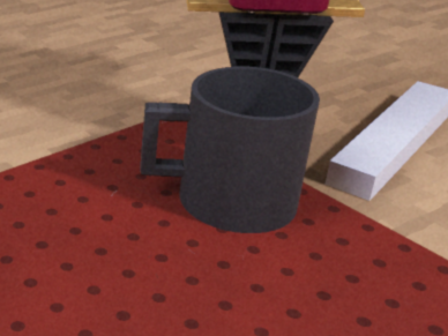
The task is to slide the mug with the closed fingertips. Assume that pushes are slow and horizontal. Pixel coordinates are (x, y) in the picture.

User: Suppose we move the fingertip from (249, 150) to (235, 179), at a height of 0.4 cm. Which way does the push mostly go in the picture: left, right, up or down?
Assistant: down

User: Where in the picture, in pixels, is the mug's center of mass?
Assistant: (234, 155)

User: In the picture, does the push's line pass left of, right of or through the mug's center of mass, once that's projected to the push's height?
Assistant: Through it

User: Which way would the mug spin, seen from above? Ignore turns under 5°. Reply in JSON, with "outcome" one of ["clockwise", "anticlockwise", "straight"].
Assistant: {"outcome": "straight"}
